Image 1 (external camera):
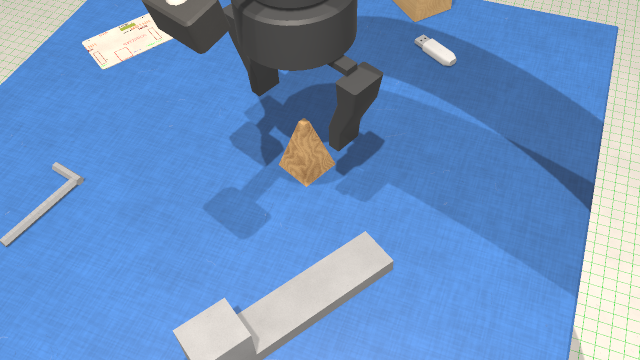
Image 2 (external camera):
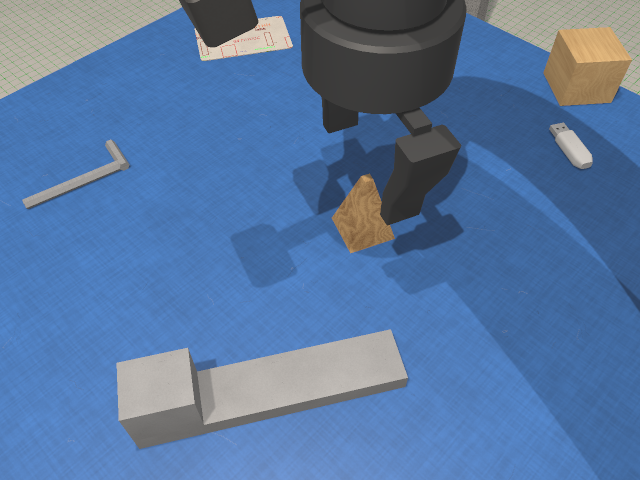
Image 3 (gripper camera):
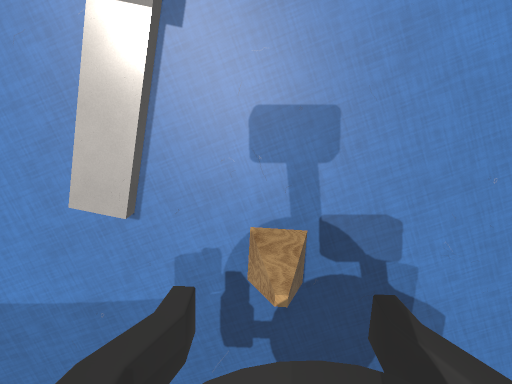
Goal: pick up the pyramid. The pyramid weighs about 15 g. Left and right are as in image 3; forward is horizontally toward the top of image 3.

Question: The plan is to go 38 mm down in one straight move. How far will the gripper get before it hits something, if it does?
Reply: All the way
